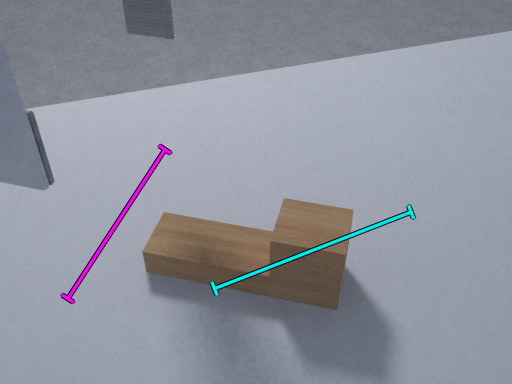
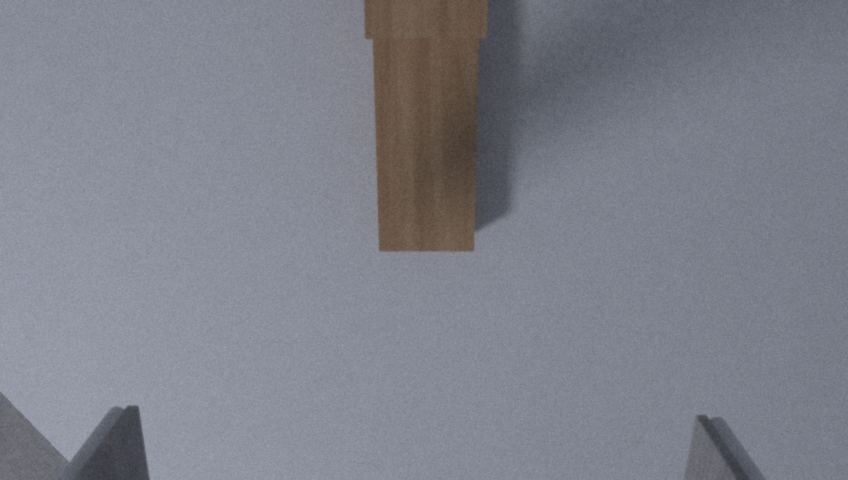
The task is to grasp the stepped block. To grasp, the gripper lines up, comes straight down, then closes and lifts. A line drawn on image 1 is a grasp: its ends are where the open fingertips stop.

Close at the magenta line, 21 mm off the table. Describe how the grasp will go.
The fingers miss it, and close on air.
